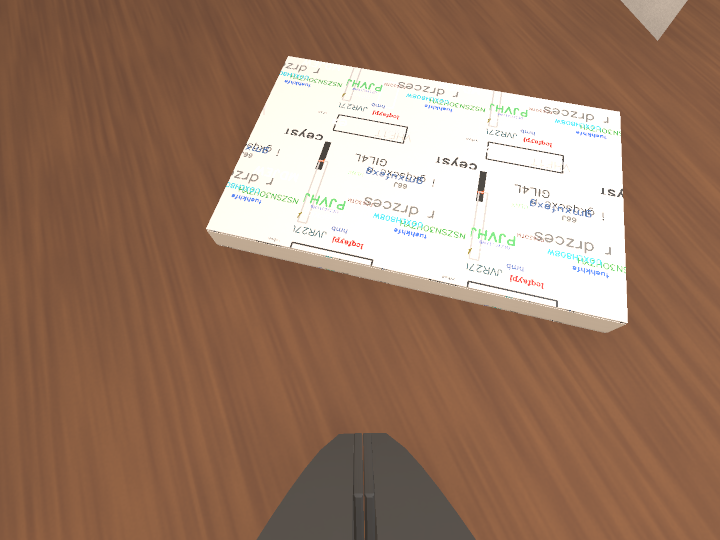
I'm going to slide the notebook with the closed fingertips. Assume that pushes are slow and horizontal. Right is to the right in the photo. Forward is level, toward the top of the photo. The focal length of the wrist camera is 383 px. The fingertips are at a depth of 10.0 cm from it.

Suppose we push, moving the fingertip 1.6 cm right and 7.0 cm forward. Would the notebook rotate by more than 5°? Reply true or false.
false
